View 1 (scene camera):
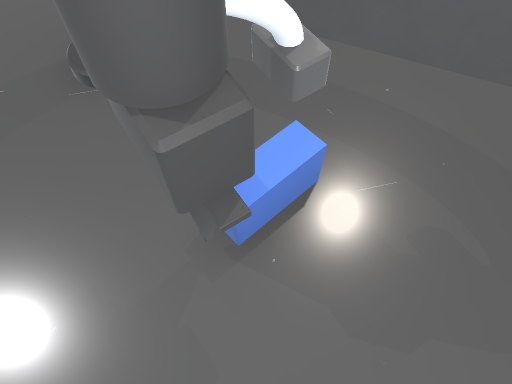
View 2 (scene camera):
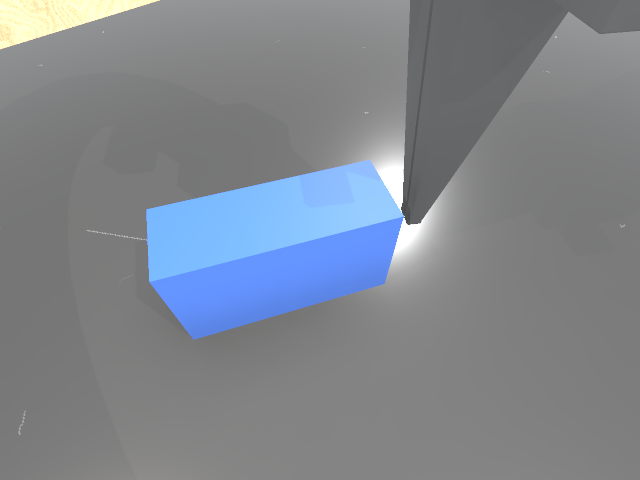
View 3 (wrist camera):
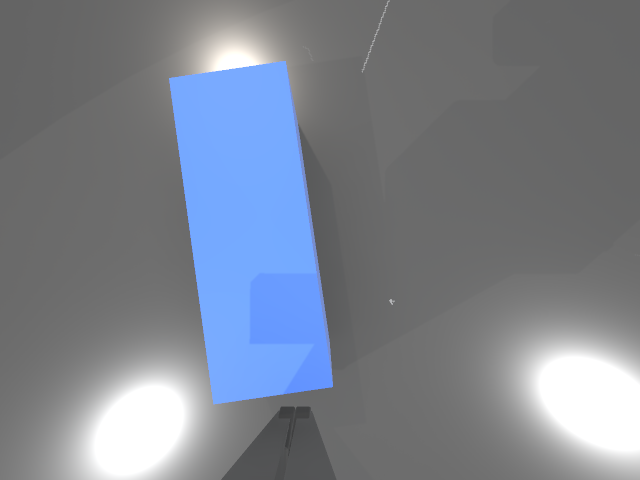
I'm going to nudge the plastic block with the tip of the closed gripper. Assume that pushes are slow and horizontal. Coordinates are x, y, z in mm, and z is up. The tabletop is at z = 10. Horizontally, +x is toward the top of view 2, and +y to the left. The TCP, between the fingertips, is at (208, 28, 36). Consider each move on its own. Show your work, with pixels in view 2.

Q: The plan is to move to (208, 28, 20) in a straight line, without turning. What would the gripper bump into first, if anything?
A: Path of the gripper's tip: (410, 216) to (404, 235)
Height above the table: 26 mm to 10 mm
Nothing is in the way.
Answer: Nothing

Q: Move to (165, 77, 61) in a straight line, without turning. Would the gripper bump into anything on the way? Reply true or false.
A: Path of the gripper's tip: (410, 216) to (314, 258)
Height above the table: 26 mm to 51 mm
After 15 mm, a finger hits the plastic block at (397, 205).
Answer: true
